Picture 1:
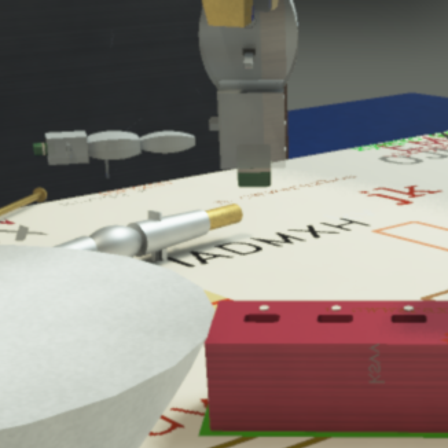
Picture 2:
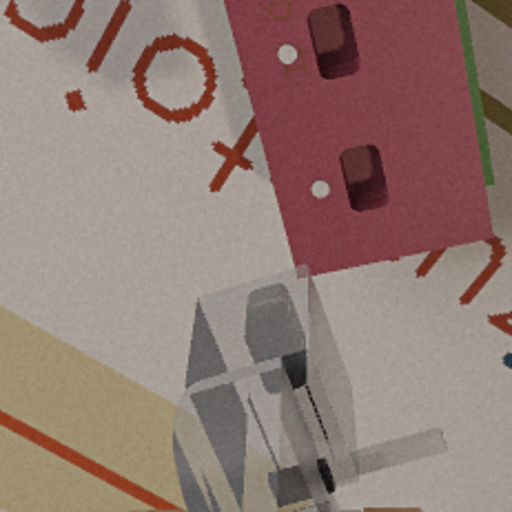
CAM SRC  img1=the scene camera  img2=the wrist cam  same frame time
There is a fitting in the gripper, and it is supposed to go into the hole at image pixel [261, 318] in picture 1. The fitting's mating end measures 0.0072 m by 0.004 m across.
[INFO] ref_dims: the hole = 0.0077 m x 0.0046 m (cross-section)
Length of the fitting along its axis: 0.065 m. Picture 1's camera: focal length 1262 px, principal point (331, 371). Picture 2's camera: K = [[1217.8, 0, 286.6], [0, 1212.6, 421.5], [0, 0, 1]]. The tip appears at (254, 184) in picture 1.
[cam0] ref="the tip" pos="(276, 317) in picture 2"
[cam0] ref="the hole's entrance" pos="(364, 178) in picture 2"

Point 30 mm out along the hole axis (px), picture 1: (255, 183)
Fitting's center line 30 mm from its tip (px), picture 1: (249, 41)
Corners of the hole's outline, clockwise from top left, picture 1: (245, 314), (280, 314), (278, 322), (242, 322)
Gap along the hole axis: 26.7 mm
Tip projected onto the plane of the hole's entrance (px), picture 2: (284, 207)
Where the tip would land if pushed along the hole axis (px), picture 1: (260, 301)
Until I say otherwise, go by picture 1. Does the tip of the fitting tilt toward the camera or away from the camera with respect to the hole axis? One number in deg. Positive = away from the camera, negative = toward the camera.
+1
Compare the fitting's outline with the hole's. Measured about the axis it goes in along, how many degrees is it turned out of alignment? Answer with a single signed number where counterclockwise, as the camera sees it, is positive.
+5 degrees
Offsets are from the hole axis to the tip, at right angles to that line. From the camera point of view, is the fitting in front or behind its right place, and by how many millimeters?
Behind, 9.8 mm
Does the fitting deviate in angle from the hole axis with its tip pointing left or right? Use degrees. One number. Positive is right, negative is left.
0
